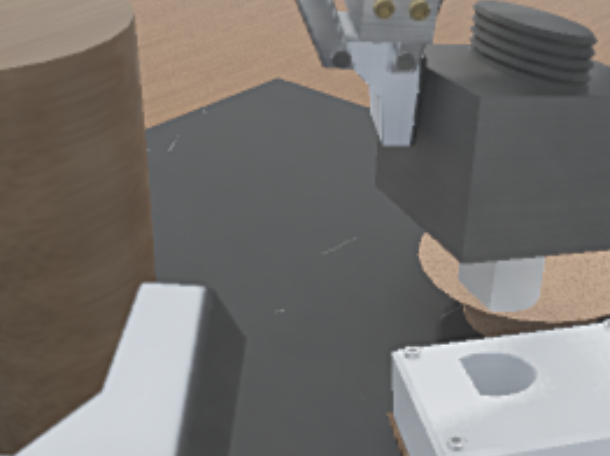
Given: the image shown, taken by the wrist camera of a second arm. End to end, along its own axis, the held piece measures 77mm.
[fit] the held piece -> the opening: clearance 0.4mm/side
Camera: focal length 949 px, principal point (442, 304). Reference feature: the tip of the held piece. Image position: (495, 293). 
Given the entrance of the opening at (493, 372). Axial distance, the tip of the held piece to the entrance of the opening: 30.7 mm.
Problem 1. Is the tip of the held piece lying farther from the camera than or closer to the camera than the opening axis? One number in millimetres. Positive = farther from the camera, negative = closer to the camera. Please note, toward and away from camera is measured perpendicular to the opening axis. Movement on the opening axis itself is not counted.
-7

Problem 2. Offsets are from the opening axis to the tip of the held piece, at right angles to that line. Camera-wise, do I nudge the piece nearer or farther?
farther

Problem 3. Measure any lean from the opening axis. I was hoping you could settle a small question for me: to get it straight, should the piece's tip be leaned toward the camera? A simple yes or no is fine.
No

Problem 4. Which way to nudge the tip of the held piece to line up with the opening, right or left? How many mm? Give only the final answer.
0 mm

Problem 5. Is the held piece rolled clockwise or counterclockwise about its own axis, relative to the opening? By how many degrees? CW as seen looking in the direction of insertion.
9° counterclockwise

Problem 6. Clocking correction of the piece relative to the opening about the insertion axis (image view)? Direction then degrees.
CW 9 deg

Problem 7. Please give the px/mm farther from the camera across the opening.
1.7

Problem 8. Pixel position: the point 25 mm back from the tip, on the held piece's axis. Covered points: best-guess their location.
(506, 211)

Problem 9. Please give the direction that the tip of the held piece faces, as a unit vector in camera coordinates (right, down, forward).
[-0.10, 0.90, 0.43]

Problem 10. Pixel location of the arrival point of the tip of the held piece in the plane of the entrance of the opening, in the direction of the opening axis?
(492, 384)
